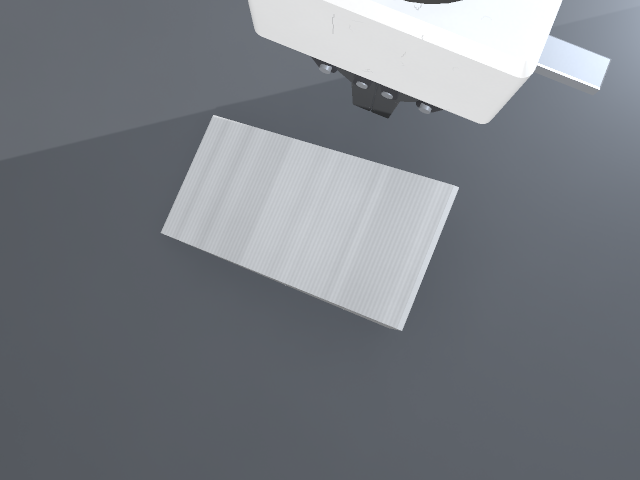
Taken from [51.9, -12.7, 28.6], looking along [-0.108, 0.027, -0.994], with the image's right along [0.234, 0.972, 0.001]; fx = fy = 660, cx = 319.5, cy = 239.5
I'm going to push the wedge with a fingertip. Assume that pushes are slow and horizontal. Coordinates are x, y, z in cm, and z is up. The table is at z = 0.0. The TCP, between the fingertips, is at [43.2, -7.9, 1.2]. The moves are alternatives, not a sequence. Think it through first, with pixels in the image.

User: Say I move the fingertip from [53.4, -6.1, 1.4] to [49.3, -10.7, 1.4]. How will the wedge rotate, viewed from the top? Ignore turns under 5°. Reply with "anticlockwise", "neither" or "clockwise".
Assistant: Center of mass: [333, 229]
Path: [485, 310] to [351, 240]
The line of the push goes through the center of mass.
That leaves almost no lever to turn it.
Answer: neither

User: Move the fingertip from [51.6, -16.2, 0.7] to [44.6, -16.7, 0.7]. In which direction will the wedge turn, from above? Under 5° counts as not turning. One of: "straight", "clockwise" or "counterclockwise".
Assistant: Center of mass: [333, 229]
Path: [236, 325] to [188, 169]
Looking along the push, its line passes 5.1 cm left of the center of mass.
Pushing on the left turns it clockwise.
Answer: clockwise

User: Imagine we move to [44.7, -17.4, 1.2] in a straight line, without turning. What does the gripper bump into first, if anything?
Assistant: Path of the gripper's tip: [379, 89] to [171, 171]
Height above the table: 1.2 cm to 1.2 cm
After 3.6 cm, a finger hits the wedge at [291, 141].
Answer: The wedge
